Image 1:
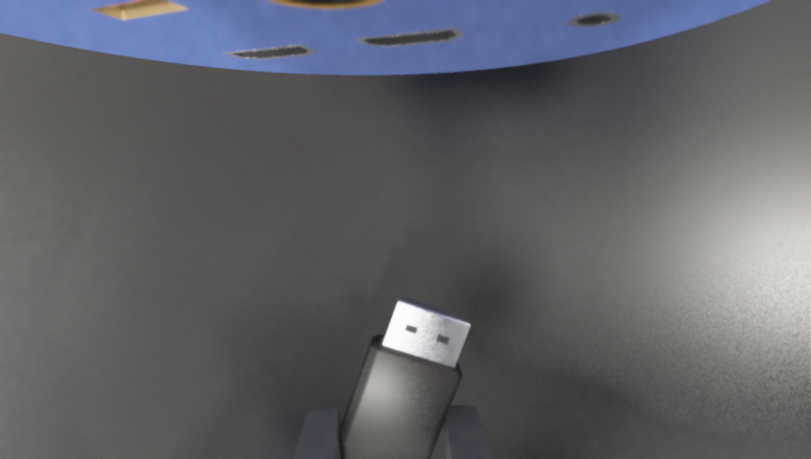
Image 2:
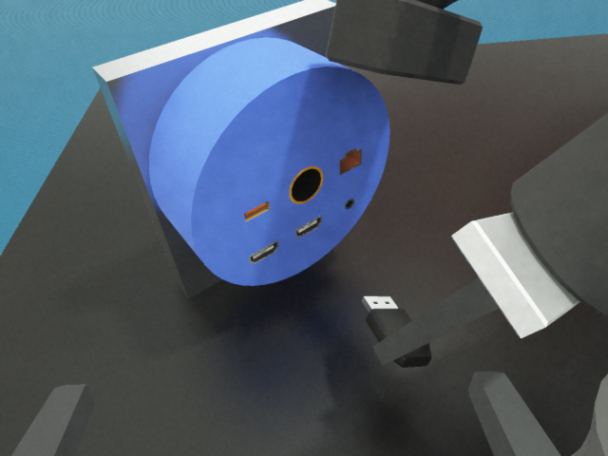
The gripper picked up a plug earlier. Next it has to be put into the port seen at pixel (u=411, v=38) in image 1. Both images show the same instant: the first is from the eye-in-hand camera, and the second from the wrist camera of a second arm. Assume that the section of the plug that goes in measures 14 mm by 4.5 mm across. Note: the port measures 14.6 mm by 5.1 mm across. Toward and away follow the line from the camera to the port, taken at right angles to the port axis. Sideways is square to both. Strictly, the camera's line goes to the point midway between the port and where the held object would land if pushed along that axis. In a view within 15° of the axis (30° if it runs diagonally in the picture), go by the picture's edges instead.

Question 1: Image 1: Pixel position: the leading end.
(433, 309)
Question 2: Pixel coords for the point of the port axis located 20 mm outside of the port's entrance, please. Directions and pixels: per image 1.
(410, 169)
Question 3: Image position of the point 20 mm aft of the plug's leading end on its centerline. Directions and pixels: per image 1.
(398, 404)
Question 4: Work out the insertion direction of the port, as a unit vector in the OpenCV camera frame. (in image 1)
[0.01, -0.99, -0.13]
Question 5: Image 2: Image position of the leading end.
(374, 300)
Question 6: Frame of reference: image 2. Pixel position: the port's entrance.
(309, 227)
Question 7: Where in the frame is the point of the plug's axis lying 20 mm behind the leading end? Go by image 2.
(397, 333)
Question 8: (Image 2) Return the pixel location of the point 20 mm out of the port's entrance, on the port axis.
(335, 250)
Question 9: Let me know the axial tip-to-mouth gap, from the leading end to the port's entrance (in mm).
46
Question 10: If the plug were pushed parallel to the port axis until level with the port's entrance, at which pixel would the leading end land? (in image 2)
(310, 242)
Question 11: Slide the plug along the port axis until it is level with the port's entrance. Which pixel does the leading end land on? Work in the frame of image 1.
(437, 53)
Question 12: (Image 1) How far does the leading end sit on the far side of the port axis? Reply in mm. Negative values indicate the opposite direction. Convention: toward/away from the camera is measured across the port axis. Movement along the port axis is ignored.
10
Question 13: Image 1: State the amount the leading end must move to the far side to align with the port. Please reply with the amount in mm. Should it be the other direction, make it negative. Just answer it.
-10
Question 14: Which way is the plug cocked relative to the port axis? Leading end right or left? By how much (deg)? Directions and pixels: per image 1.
19° right
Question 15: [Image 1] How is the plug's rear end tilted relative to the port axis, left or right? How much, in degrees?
19° left
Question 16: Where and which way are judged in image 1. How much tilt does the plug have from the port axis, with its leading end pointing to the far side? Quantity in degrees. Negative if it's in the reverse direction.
1
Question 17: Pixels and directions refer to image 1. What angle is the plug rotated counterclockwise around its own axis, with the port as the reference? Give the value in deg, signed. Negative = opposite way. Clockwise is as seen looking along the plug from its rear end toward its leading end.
-26
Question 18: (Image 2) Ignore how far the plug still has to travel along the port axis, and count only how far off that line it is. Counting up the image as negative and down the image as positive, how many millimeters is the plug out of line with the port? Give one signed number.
+5 mm
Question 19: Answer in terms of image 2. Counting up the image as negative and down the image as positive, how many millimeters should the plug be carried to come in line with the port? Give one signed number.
-5 mm
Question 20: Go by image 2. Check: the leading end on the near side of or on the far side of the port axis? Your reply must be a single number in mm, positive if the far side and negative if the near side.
10
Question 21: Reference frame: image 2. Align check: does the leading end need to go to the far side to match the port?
No
